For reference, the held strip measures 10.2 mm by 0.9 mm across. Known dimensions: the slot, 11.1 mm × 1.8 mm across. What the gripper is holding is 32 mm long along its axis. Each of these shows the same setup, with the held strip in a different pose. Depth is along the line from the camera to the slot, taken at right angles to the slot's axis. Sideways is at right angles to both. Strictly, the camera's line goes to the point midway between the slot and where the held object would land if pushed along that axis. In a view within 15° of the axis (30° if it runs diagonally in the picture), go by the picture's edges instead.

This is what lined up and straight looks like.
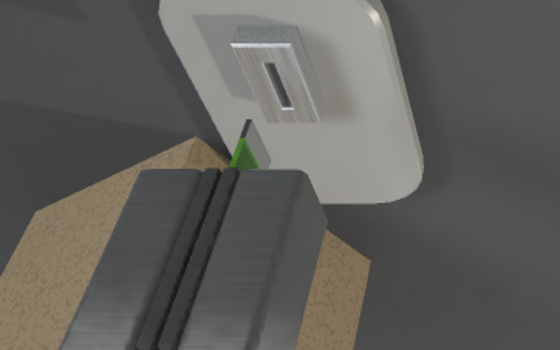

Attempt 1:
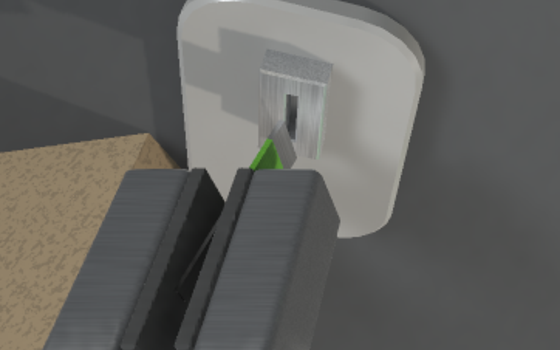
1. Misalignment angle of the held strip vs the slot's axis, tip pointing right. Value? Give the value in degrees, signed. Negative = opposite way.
11
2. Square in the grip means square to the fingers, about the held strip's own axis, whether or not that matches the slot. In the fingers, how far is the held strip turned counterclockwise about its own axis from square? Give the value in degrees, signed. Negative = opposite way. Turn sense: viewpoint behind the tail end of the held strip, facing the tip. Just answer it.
-6
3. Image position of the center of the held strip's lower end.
(288, 139)
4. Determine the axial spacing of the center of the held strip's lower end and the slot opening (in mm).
2 mm

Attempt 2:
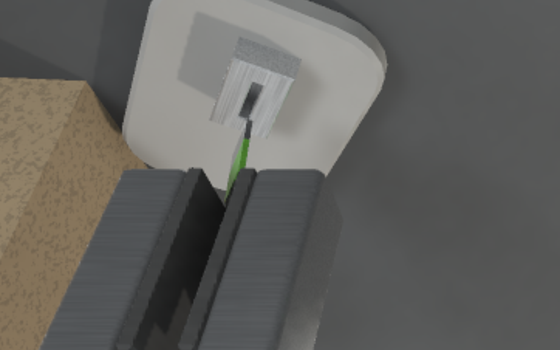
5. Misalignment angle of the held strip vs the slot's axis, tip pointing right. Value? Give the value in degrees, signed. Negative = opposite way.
-6
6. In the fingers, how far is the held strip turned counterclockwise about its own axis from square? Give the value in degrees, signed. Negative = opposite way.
-32
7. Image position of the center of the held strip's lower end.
(242, 138)
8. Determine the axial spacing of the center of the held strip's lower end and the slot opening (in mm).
8 mm

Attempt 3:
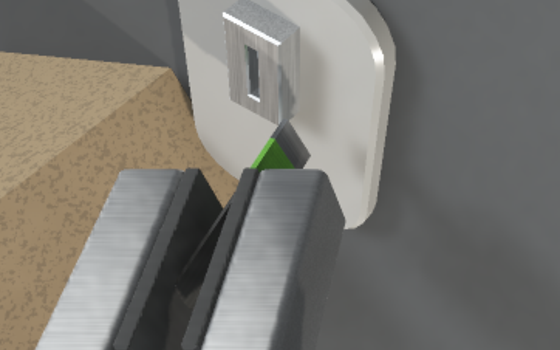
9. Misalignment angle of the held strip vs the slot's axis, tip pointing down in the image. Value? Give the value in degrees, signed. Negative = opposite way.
-11
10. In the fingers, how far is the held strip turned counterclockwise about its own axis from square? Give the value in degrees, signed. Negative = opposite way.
4
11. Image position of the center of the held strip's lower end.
(297, 137)
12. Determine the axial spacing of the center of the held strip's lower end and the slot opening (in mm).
1 mm

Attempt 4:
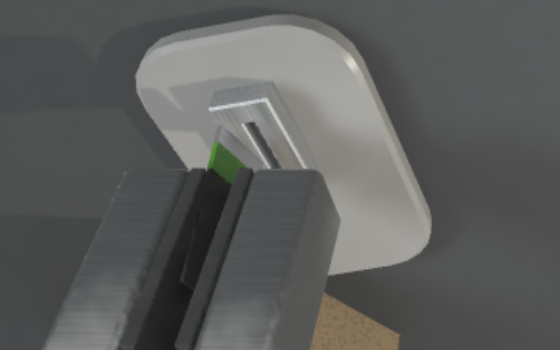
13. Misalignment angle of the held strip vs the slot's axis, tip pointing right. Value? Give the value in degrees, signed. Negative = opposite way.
-5
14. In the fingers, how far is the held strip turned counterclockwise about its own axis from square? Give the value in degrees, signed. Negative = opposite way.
22
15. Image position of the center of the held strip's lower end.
(241, 145)
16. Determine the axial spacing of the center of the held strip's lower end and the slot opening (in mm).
3 mm

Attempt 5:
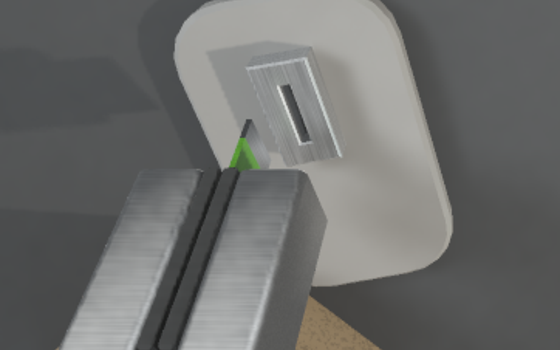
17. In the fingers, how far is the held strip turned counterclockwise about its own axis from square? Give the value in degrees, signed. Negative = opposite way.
0
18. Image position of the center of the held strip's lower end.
(259, 140)
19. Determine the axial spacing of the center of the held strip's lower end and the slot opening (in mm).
5 mm

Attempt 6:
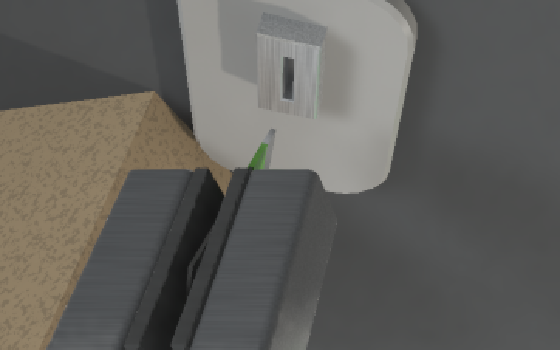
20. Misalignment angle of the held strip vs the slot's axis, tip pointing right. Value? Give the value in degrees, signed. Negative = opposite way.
8
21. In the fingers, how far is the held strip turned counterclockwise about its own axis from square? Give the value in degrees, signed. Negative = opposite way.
-22
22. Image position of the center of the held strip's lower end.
(269, 151)
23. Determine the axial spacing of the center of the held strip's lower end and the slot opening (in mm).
11 mm

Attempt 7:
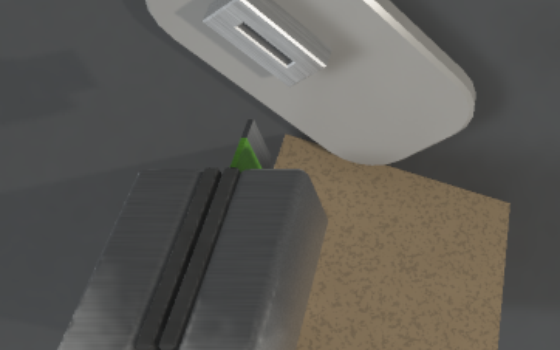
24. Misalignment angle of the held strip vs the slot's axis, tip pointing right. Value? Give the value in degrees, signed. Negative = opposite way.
0
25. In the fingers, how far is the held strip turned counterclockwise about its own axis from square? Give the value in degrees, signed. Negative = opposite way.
0
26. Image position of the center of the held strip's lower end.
(260, 140)
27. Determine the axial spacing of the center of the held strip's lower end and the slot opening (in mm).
21 mm
